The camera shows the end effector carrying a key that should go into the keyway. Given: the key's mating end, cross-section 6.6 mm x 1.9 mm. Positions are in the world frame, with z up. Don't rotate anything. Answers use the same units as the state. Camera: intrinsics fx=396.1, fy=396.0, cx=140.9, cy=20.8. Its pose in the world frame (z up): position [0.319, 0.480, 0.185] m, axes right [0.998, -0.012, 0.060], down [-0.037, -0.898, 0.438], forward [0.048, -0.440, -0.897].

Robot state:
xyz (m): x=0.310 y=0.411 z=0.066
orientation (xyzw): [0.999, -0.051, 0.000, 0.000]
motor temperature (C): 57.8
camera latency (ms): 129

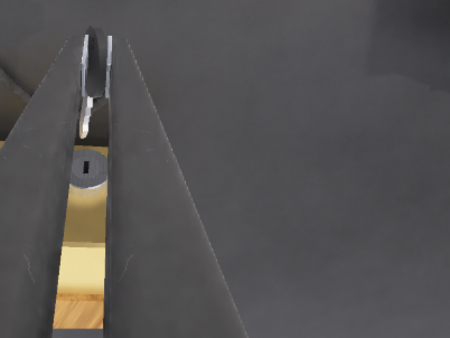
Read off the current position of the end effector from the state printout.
x=0.310 y=0.411 z=0.066

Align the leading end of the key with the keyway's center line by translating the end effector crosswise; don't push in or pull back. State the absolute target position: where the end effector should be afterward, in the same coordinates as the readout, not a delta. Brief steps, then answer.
Now at x=0.310 y=0.411 z=0.066
Move by x=0.003 y=0.000 z=-0.013
x: 0.310 + 0.003 = 0.313
y: 0.411 + 0.000 = 0.411
z: 0.066 - 0.013 = 0.053
Final answer: x=0.313 y=0.411 z=0.053
